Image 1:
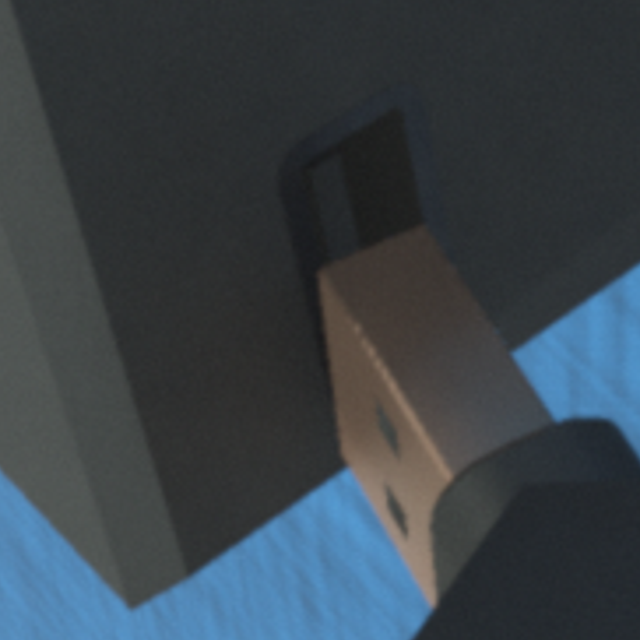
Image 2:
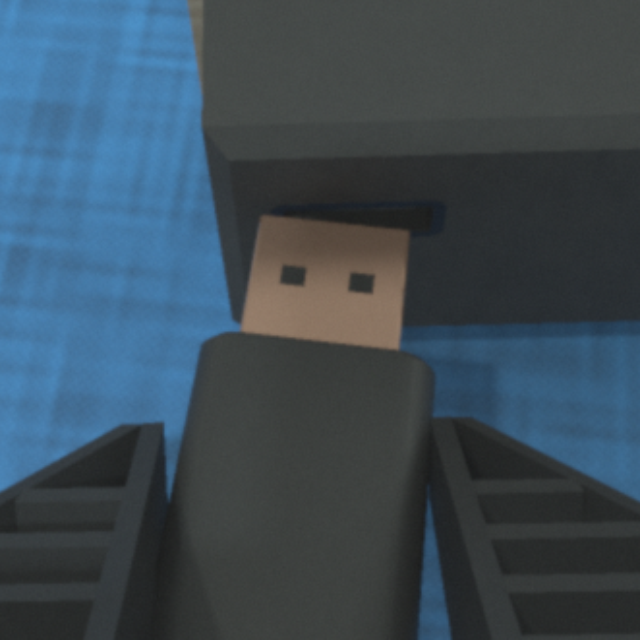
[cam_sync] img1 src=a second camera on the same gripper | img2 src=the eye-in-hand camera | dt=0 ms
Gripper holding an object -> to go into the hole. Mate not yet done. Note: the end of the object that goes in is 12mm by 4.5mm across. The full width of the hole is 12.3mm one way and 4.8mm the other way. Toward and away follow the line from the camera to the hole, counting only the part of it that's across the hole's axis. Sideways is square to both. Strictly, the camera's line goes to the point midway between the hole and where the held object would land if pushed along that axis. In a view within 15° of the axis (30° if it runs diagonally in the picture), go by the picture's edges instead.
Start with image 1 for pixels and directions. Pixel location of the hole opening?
(374, 249)

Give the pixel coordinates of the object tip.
(381, 340)

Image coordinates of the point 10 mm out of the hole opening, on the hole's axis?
(534, 379)

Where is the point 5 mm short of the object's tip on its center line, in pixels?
(438, 432)

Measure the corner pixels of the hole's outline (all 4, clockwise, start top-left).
(298, 165), (400, 102), (444, 326), (350, 390)

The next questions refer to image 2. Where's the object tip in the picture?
(334, 237)

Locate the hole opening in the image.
(358, 220)

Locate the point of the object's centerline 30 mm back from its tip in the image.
(285, 600)

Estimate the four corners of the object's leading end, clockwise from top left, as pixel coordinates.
(260, 212), (410, 228), (407, 262), (261, 246)

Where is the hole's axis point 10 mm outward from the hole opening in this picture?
(364, 335)

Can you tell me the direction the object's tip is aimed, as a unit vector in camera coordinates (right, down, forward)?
[0.14, -0.72, 0.67]

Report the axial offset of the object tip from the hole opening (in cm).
0.23 cm

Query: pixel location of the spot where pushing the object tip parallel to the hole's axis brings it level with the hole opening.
(333, 211)

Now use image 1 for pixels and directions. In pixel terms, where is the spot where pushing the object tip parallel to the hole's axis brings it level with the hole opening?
(346, 310)

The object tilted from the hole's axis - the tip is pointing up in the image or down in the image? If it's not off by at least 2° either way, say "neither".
Up

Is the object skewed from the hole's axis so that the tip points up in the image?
Yes
